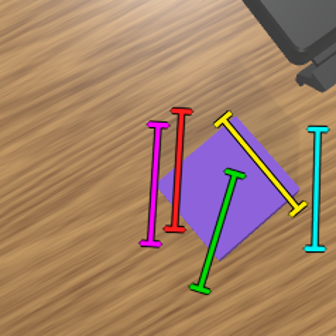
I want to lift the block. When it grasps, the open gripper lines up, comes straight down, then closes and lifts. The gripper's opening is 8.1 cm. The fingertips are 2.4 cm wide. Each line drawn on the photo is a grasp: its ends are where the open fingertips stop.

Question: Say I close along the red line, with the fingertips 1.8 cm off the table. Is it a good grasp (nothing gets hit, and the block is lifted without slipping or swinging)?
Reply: No
